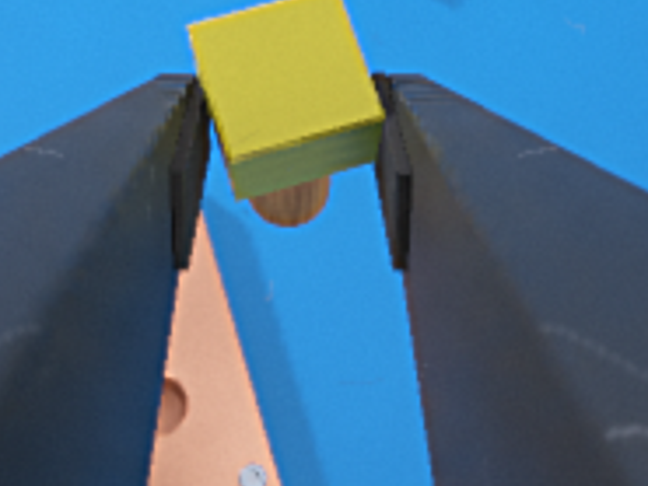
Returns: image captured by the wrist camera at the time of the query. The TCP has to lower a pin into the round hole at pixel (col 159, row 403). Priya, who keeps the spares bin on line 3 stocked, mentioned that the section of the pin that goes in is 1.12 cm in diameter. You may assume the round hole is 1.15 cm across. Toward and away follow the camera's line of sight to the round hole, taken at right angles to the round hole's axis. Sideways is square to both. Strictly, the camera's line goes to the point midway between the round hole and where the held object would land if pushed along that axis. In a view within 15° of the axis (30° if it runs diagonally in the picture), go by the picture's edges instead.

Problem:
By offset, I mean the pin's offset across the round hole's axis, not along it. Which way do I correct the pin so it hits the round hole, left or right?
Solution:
left
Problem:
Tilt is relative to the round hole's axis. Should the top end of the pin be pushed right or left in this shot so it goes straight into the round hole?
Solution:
Right.
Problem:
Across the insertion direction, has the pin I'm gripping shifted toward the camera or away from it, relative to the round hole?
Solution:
It has shifted away from the camera.
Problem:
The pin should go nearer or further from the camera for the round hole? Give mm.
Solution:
Nearer, 11.0 mm.
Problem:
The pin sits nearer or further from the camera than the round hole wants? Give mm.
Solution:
Further, 11.0 mm.
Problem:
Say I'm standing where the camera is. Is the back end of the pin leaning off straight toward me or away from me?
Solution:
Toward
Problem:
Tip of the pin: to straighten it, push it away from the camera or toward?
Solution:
Toward
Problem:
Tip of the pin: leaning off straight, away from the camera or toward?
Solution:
Away
